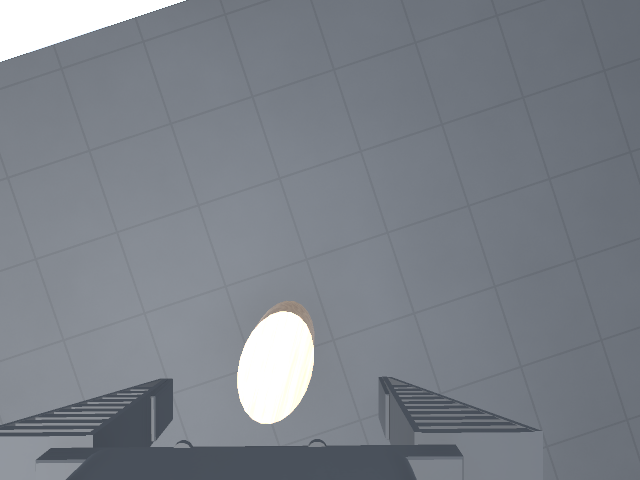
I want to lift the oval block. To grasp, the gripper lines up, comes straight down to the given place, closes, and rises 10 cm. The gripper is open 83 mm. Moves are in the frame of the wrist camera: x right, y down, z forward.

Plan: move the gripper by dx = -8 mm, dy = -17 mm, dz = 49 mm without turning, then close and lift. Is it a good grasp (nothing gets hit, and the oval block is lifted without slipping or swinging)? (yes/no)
yes
